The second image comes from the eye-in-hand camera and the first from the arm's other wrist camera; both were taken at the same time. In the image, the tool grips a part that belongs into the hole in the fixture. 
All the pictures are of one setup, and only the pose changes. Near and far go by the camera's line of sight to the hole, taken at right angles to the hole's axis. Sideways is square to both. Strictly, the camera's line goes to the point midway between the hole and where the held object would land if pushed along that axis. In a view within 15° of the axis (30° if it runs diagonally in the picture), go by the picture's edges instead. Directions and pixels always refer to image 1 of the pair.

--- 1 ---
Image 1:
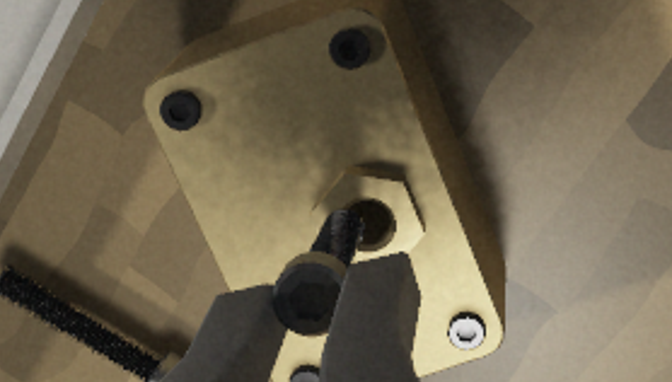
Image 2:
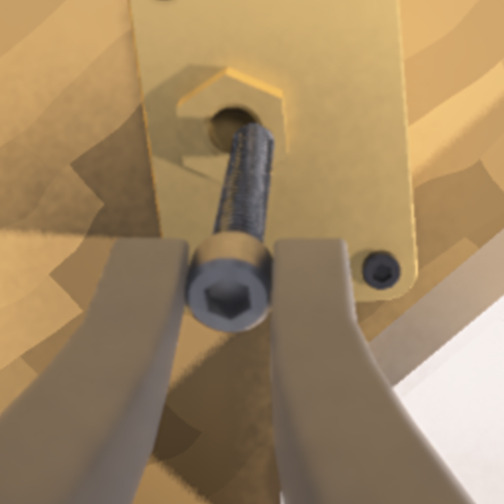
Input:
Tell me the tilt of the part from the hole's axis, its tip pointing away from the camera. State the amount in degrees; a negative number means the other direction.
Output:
7
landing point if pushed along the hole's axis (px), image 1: (345, 223)
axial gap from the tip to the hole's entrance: 2 mm

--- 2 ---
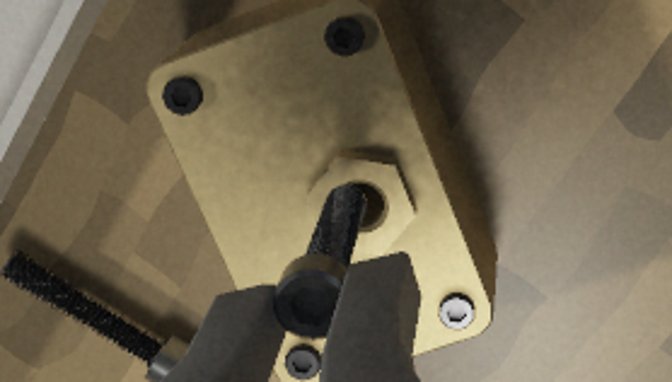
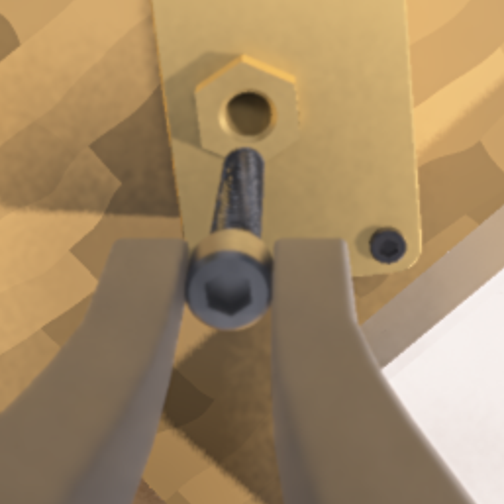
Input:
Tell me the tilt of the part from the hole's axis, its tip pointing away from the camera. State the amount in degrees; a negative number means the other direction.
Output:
-1
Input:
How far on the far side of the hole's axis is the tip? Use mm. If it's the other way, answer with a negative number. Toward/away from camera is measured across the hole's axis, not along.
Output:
-3
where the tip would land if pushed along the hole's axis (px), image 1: (354, 182)
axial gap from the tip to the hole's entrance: 10 mm

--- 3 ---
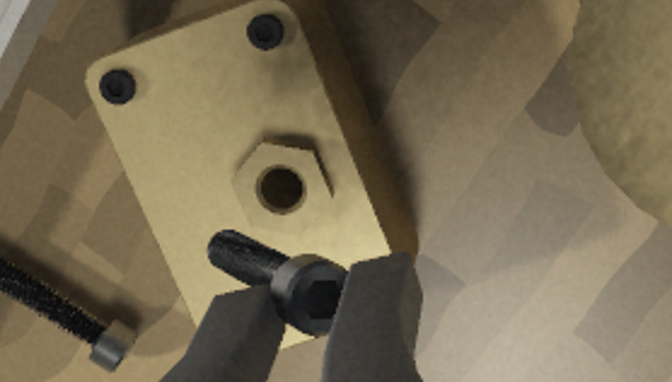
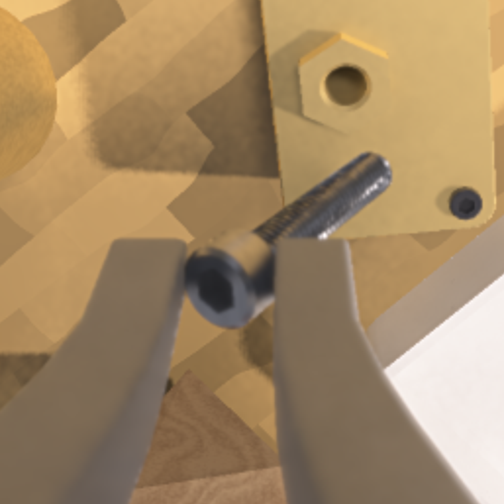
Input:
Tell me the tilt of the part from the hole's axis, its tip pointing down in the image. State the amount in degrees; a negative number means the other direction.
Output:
6
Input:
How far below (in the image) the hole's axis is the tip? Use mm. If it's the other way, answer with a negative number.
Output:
0
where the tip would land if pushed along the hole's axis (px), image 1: (267, 189)
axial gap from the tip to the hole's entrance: 31 mm

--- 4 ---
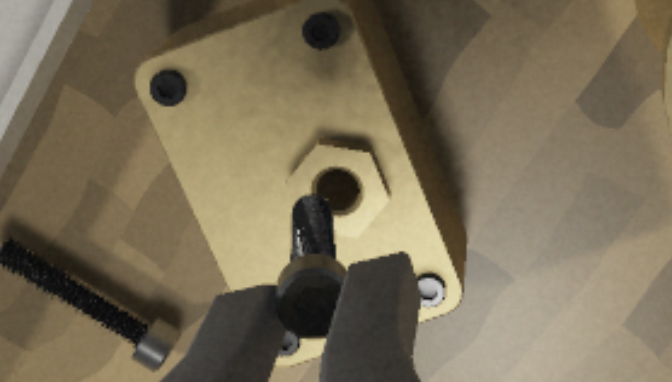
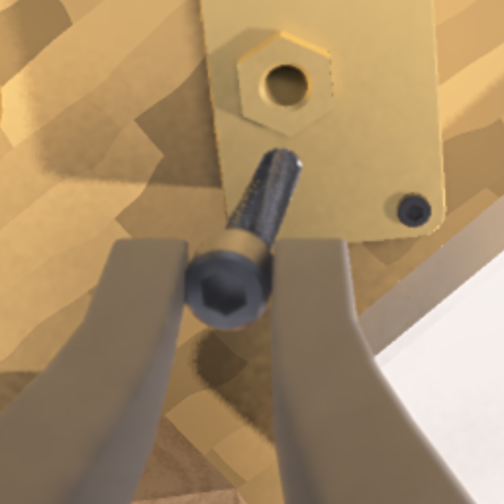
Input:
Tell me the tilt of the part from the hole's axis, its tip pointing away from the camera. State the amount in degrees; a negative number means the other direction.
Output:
4
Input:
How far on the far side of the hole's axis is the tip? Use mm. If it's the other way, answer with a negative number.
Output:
-4
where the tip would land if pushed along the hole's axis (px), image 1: (331, 166)
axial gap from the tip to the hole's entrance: 22 mm

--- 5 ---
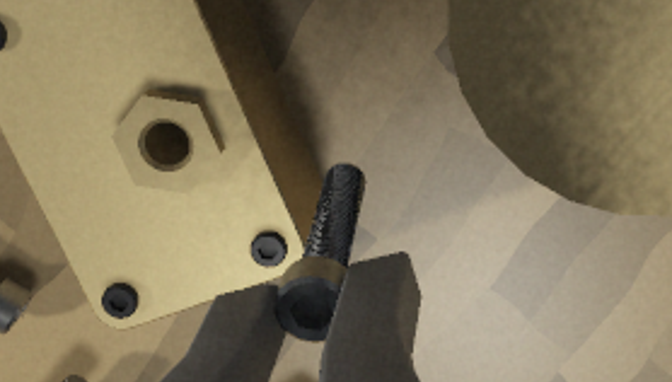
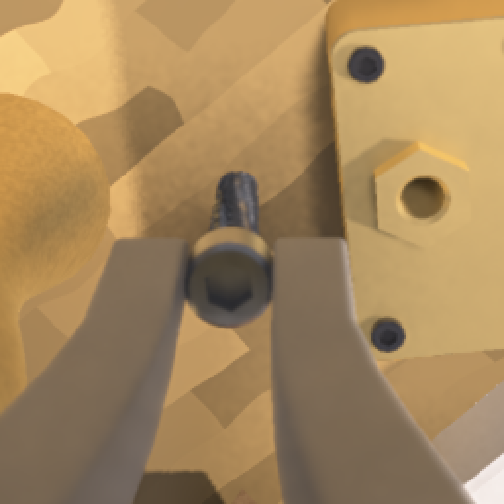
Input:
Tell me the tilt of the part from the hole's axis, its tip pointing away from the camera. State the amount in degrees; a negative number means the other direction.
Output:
-6
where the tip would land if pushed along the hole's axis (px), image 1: (357, 149)
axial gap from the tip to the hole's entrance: 15 mm

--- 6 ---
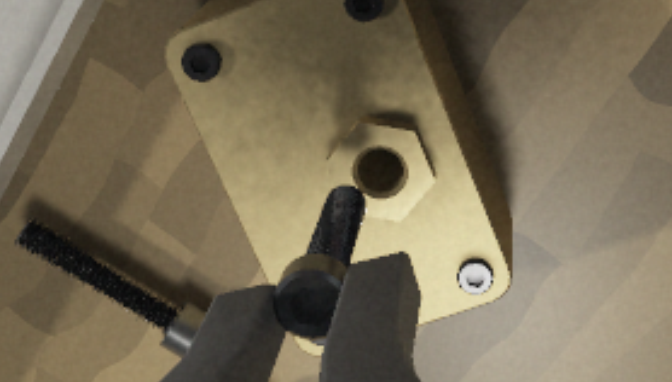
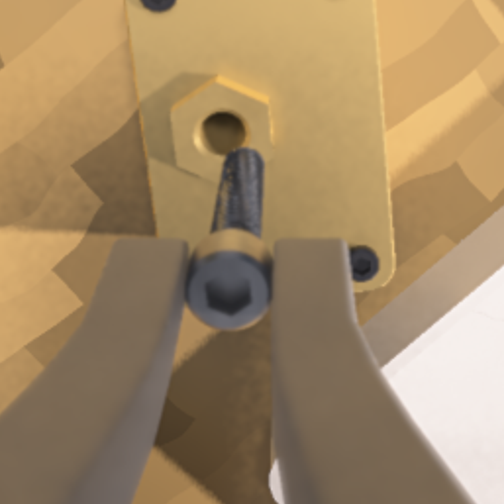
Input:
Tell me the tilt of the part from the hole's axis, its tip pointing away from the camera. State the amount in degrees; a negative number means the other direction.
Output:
0
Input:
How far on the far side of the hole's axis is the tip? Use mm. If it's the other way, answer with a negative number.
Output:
2
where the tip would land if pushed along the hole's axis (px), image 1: (355, 176)
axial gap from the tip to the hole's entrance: 12 mm
